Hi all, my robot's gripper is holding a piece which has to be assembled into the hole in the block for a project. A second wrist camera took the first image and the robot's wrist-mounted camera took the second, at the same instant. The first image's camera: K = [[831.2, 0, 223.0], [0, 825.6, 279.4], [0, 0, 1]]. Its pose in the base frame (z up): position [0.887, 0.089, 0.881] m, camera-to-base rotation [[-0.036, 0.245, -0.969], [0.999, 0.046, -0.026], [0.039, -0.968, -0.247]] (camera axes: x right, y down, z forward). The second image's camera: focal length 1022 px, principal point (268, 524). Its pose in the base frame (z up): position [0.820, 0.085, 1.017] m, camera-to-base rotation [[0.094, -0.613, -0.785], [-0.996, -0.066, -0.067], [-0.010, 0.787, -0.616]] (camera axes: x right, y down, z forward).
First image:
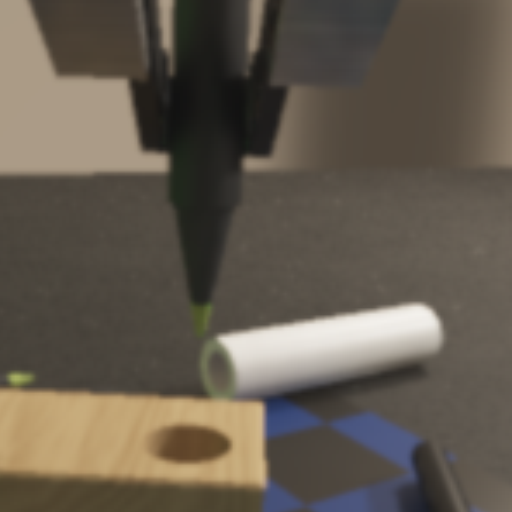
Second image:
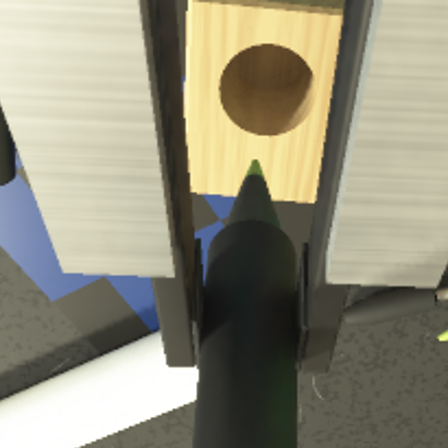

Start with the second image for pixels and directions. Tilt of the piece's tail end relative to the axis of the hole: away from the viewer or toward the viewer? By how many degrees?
0°
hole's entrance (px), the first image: (187, 443)
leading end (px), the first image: (199, 335)
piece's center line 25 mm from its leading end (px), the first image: (203, 235)
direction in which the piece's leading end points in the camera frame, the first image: [-0.04, 0.97, 0.25]
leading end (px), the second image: (255, 162)
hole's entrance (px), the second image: (267, 91)
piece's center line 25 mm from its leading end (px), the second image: (252, 232)
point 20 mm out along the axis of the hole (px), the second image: (266, 138)
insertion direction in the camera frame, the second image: [0.01, -0.79, 0.62]
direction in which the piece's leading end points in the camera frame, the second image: [0.01, -0.79, 0.62]
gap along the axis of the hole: 28.8 mm
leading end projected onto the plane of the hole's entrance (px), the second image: (257, 93)
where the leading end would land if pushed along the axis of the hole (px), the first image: (196, 442)
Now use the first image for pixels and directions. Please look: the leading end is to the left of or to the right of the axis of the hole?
right
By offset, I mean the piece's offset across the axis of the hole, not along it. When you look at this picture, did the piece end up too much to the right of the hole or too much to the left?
right
